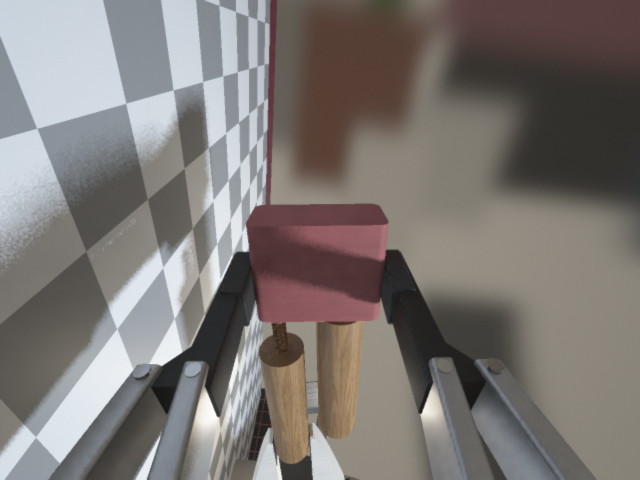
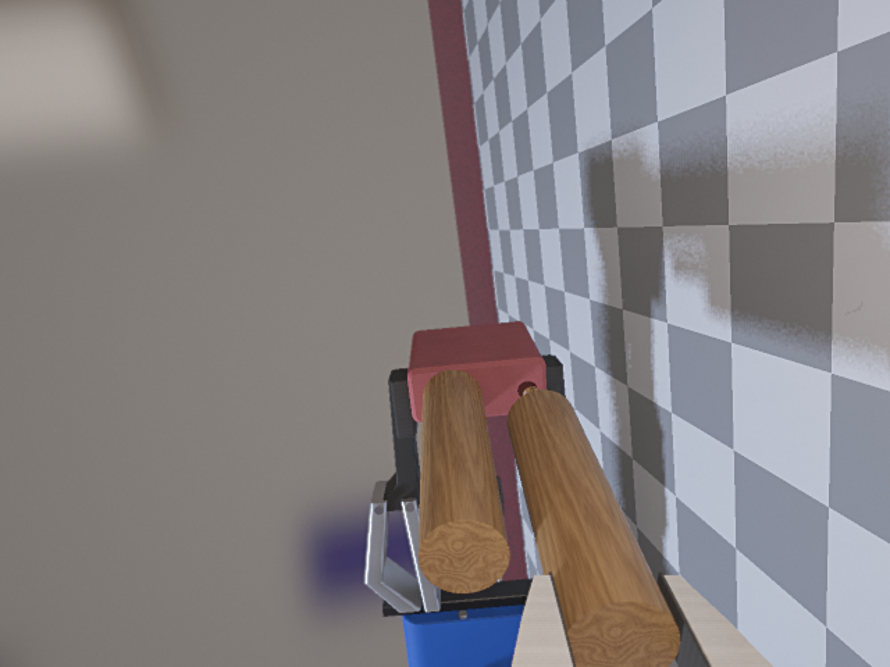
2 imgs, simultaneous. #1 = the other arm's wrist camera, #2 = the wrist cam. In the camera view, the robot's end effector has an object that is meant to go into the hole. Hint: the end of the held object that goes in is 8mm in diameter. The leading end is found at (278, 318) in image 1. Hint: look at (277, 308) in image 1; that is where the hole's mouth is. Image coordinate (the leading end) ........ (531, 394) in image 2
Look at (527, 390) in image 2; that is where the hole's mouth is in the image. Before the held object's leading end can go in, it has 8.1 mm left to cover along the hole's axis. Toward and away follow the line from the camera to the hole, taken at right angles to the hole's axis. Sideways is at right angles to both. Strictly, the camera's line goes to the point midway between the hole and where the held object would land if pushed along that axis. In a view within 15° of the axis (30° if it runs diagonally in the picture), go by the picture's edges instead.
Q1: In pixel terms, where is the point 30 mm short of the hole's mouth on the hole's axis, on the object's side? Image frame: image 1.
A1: (281, 350)
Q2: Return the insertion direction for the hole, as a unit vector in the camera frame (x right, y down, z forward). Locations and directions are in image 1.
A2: [-0.01, -0.90, -0.44]
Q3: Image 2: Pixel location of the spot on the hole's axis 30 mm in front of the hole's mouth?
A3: (540, 424)
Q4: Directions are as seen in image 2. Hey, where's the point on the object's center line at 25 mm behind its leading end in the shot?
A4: (542, 424)
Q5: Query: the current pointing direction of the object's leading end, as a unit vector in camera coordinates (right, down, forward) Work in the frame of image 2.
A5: [0.00, -0.33, 0.94]
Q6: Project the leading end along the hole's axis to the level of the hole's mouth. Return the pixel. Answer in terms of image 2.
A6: (528, 386)
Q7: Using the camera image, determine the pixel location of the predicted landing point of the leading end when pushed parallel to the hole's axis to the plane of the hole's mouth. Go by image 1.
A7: (277, 306)
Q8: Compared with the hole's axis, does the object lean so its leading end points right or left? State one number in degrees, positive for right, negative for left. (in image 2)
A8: 1
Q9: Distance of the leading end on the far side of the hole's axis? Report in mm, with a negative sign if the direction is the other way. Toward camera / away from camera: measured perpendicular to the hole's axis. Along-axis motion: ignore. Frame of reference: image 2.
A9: -1.5
